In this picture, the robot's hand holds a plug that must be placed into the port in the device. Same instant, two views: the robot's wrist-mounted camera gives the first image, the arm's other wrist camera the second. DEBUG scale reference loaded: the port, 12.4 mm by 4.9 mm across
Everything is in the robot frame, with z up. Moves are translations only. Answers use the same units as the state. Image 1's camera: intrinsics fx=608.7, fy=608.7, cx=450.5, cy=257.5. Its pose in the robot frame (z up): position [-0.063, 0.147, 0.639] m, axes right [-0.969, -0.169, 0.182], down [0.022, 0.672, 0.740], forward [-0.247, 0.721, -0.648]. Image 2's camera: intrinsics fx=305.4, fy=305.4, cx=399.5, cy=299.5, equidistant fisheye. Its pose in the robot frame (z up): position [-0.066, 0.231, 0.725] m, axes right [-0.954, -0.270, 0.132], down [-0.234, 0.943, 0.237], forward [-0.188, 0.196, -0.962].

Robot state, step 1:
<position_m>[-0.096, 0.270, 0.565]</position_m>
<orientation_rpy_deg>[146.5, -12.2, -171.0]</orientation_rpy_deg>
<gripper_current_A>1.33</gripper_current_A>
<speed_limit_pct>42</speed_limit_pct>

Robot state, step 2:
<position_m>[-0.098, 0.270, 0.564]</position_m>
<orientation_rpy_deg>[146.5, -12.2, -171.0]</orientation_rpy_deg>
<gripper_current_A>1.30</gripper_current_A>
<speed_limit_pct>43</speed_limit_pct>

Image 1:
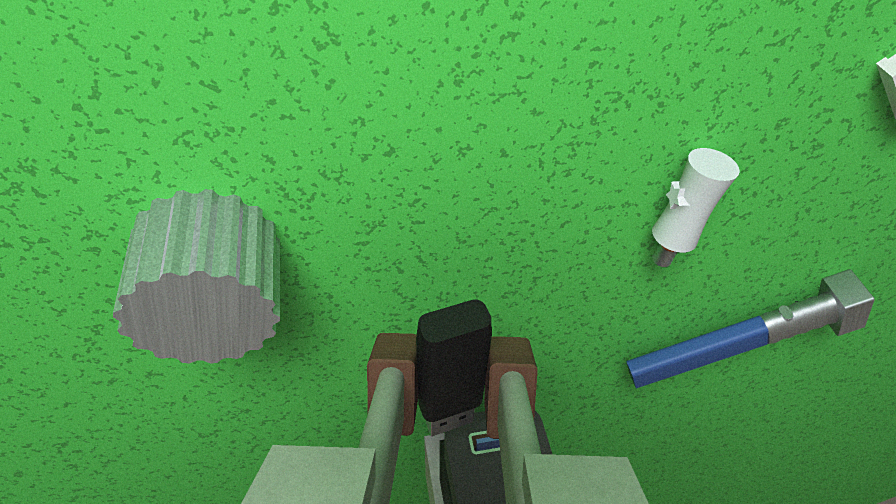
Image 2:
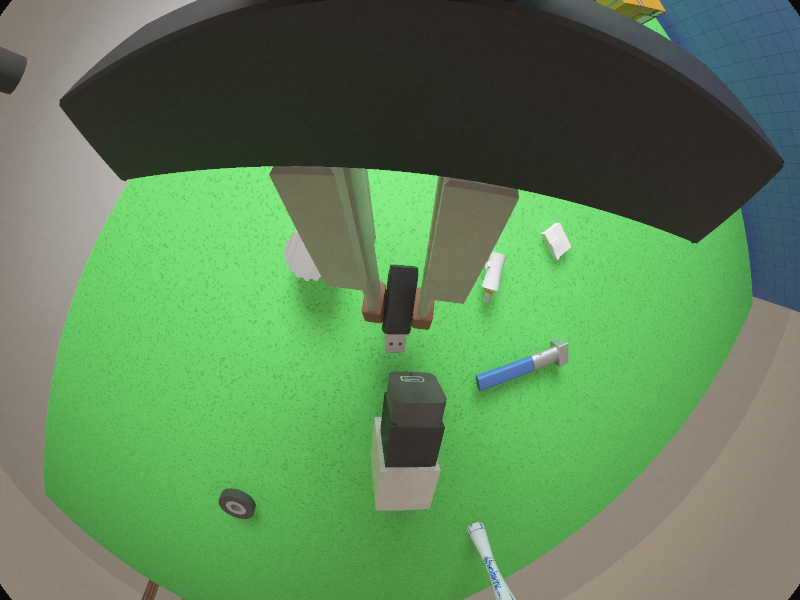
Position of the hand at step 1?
[-0.096, 0.270, 0.565]

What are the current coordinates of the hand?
[-0.098, 0.270, 0.564]

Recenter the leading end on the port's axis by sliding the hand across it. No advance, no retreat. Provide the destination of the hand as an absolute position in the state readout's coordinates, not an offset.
[-0.111, 0.268, 0.563]
